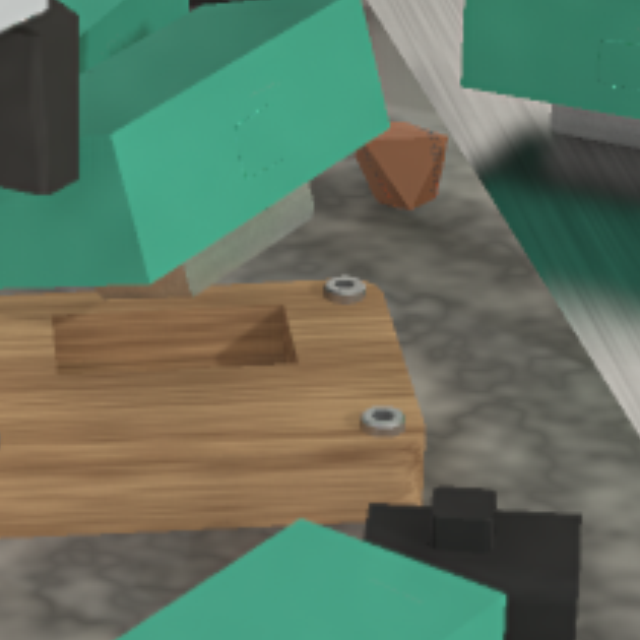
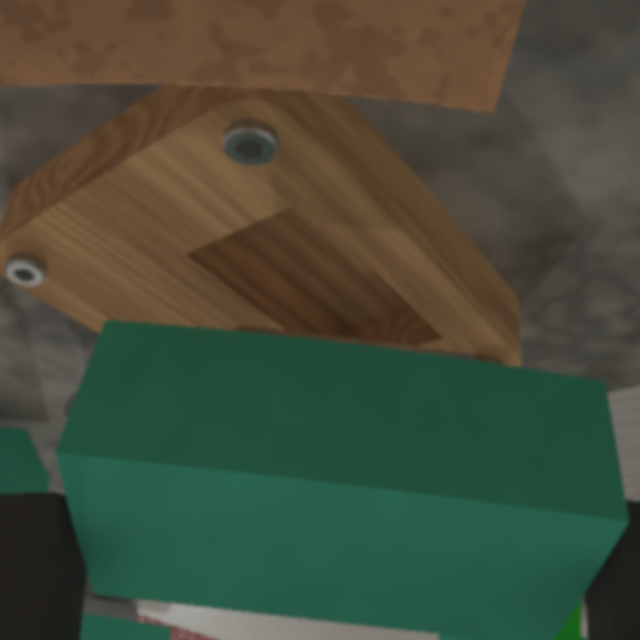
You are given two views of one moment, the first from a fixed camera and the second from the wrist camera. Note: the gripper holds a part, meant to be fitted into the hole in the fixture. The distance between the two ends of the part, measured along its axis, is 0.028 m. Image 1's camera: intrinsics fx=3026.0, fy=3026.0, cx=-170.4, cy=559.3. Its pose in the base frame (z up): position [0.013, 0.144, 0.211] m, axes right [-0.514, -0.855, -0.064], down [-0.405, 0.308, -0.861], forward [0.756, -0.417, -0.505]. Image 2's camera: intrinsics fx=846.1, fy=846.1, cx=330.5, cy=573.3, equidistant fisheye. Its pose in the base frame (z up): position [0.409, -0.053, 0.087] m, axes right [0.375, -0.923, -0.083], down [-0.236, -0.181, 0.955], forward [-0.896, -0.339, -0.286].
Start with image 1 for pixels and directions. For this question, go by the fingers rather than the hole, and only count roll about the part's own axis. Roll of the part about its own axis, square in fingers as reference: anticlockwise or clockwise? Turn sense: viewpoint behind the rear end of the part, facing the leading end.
Clockwise
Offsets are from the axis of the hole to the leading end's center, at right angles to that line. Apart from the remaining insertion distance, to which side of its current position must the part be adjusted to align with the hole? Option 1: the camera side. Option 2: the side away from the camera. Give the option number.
1
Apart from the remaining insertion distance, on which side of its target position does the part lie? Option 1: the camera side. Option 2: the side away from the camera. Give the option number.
2
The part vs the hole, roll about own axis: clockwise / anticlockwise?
Anticlockwise
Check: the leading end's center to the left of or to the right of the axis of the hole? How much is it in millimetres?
Right, 5.1 mm
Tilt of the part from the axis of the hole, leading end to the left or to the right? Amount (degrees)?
Right, 14°
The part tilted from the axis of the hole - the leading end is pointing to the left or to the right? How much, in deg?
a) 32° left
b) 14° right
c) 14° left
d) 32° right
b
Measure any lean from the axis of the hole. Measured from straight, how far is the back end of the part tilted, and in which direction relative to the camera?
8°, away from the camera
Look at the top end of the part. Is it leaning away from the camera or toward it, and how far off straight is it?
Away from the camera, 8 degrees
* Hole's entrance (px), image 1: (172, 339)
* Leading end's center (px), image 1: (208, 258)
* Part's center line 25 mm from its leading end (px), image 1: (164, 86)
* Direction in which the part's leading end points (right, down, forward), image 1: [0.28, 0.90, 0.34]
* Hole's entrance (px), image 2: (321, 296)
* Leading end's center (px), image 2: (349, 382)
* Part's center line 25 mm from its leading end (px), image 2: (335, 539)
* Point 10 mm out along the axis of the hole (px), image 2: (314, 359)
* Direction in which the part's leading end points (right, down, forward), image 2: [0.08, -0.84, 0.54]
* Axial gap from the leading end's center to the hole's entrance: 11.1 mm
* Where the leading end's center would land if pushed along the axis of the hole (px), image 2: (355, 311)
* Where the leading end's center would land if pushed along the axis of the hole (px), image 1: (208, 330)
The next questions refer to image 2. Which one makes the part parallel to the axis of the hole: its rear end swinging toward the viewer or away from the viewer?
Away
